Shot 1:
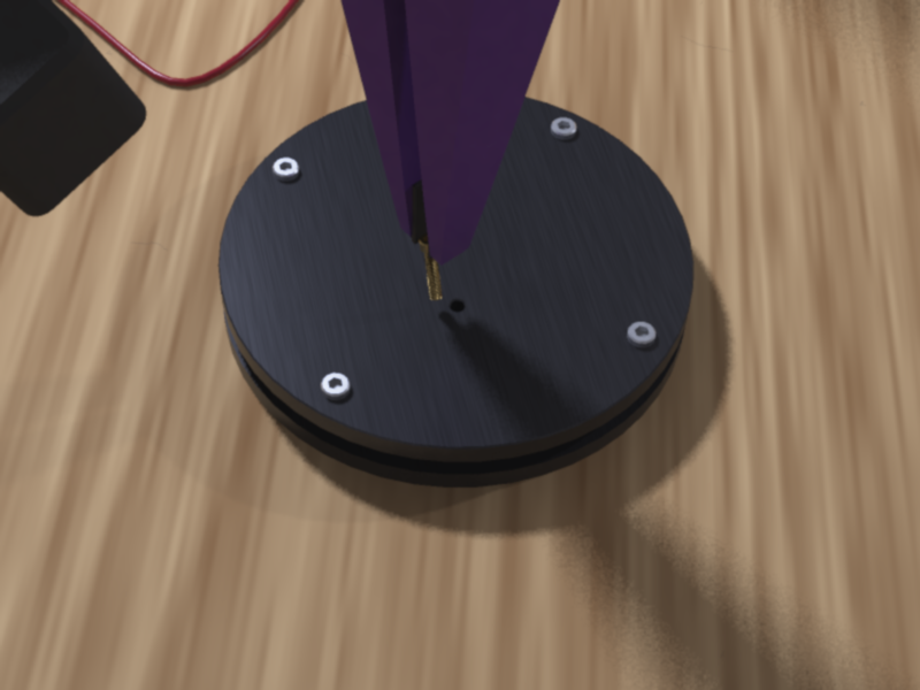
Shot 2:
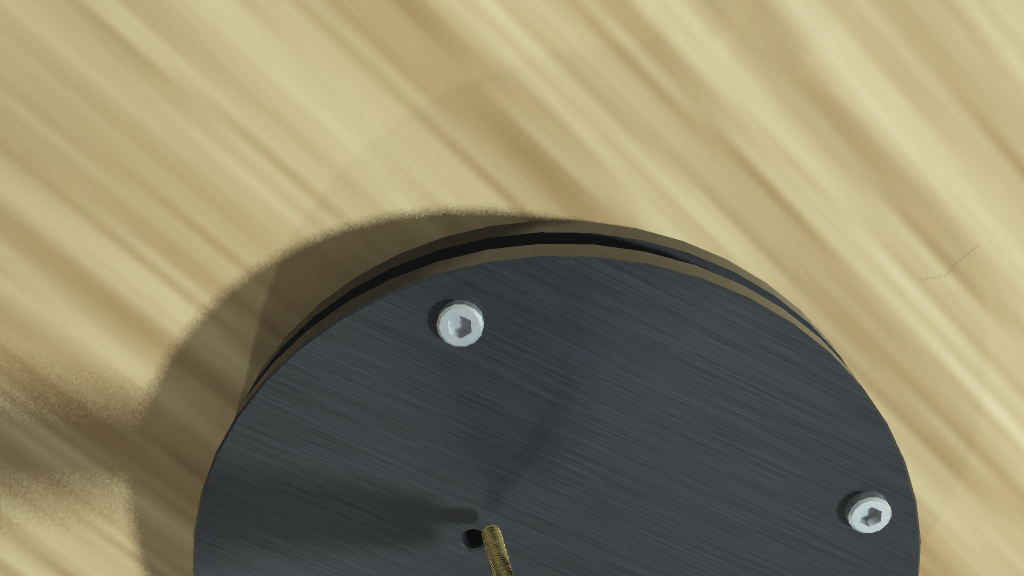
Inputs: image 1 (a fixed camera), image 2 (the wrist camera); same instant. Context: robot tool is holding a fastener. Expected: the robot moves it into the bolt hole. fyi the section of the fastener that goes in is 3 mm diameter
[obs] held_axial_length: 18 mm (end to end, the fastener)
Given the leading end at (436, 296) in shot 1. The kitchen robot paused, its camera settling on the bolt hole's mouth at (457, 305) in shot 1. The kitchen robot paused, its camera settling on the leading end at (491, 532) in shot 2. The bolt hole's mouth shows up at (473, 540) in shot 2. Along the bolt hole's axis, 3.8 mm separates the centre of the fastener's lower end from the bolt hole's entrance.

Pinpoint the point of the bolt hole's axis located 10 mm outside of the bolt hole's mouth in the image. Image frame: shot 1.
(458, 278)
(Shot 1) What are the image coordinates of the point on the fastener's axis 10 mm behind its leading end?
(432, 265)
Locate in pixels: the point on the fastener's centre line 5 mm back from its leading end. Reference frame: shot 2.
(496, 552)
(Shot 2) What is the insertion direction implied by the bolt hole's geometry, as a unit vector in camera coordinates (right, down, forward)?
[0.00, -0.37, 0.93]
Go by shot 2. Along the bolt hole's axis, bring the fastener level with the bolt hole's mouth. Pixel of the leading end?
(491, 517)
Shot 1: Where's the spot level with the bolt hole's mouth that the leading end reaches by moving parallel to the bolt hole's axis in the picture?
(435, 306)
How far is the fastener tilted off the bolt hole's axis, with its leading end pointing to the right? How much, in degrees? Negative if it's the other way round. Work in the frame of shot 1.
+7
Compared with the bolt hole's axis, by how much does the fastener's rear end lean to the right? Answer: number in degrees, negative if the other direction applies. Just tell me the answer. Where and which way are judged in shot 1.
-7
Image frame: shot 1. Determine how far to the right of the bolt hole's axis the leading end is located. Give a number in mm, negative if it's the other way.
-5.2
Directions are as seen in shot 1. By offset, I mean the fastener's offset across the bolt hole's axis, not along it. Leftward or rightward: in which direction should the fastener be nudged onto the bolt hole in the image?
Rightward
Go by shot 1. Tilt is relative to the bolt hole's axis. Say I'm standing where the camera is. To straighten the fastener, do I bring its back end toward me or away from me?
Toward
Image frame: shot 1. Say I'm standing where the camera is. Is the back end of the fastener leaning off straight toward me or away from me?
Away
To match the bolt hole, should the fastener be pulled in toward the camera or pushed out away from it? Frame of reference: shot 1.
Pushed out
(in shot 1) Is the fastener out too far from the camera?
No
